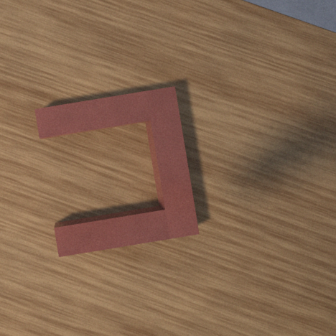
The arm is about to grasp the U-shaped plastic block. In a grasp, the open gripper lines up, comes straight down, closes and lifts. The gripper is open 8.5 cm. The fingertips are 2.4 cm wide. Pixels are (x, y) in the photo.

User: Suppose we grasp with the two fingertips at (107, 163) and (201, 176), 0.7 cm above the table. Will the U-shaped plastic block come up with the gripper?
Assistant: Yes.
